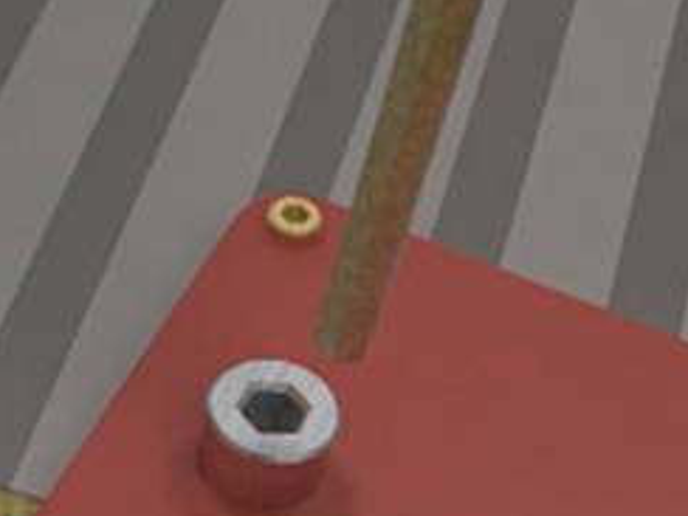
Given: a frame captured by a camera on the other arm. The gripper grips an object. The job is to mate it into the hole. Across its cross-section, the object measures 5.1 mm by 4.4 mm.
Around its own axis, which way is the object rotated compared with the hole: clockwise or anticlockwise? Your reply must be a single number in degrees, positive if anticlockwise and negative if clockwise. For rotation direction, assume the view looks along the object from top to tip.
2
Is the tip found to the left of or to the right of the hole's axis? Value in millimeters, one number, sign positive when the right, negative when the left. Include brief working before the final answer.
Tip at x=340, y=346, hole at x=274, y=407
Gap along the axis ≈ 9.4 mm
Pushed straight in, it lands at x=316, y=420
Its miss has a component of 44.3 px to the right
Scale that way ≈ 11.81 px/mm
Offset = 44.3 / 11.81 = 3.8 mm
Final answer: 3.8
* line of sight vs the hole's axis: 42 degrees
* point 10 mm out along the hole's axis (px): x=297, y=327
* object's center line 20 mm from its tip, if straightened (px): x=399, y=160
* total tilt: 6 degrees
